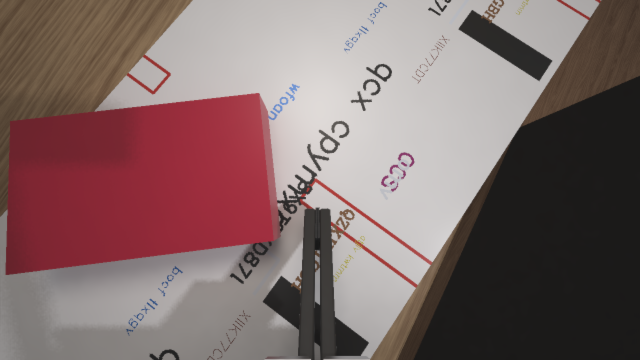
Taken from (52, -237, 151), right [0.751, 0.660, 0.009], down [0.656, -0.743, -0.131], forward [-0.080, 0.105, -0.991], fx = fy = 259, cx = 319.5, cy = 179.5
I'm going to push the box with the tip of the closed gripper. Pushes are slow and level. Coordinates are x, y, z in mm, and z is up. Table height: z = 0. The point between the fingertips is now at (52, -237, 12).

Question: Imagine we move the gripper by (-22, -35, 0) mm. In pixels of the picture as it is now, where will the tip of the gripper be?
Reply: (242, 236)

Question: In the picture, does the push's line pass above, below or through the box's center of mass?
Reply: Below it

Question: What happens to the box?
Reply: It slides, and turns clockwise by about 10° (seen from above).

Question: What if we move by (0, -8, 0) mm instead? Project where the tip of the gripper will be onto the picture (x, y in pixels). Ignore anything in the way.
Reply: (307, 225)

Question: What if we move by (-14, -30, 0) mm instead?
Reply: (260, 239)
